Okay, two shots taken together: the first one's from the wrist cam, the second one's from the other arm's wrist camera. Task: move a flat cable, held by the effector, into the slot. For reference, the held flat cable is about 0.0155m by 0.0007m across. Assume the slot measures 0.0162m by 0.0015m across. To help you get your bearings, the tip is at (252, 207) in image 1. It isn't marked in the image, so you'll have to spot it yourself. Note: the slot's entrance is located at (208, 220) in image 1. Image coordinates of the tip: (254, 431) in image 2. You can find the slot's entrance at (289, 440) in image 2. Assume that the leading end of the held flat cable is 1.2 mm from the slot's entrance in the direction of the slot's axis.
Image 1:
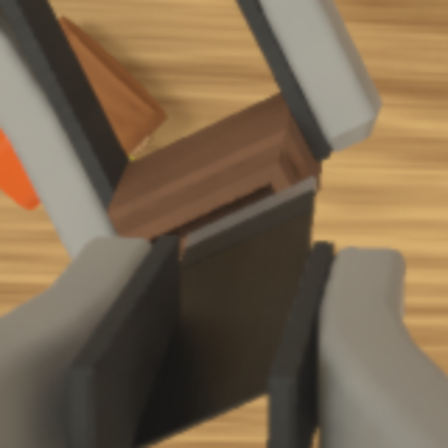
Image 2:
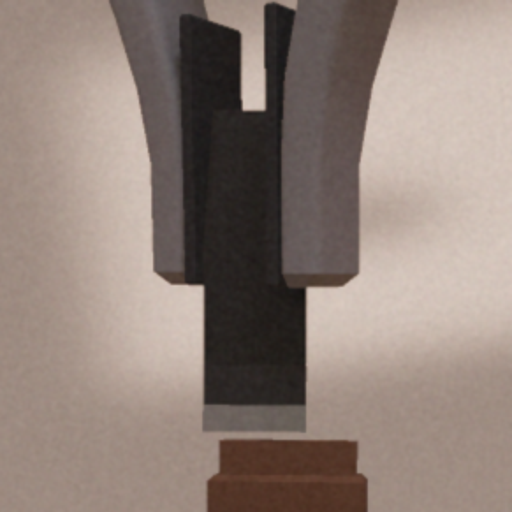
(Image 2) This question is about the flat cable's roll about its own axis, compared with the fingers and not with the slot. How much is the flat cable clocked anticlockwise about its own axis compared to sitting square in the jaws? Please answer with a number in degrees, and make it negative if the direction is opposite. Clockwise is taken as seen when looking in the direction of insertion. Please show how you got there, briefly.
Across its tip, its midline runs from (203, 431) to (306, 432)
Square in the fingers, that would run from (213, 430) to (297, 433)
So it's rolled about 27° anticlockwise
=> 27
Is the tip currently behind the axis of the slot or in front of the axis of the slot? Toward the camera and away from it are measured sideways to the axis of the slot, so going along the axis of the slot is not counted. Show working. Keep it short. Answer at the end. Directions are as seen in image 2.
Image 2: tip at (254, 431), slot at (289, 440)
Image 1: tip at (252, 207), slot at (208, 220)
Let g be the gap along the axis, d the offset away from image 2's camera, and s the offset to the right in image 2
s ≈ -5.2 mm
In image 2 it looks 1.2 mm out along the axis: 1.0 g + 0.04 d = 1.2
In image 1 it looks 4.3 mm across the axis (right is positive): 0.76 d - 0.65 s = 4.3
Solving: g = 1.2 mm, d = 1.2 mm
=> Behind
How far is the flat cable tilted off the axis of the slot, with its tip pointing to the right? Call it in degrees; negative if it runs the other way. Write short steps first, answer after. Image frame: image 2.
Tip at (254, 431)
30 mm back along its center line: (255, 231)
If it were straight, that would be at (256, 231)
The difference has a component of 0.7 px to the left
At about 6.76 px/mm, that's 0.7 / 6.76 = 0.1 mm
Its back end leans asin(0.1 / 30) = 0° that way
=> 0
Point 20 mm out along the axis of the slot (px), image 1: (189, 293)
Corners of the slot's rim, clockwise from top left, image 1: (140, 245), (270, 184), (276, 195), (146, 256)
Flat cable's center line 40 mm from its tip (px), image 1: (223, 371)
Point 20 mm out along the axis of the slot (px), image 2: (290, 306)
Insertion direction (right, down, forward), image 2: [-0.01, 1.00, 0.02]
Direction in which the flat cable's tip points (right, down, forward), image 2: [-0.01, 1.00, 0.02]
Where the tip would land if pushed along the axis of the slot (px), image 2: (254, 439)
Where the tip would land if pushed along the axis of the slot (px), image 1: (252, 204)
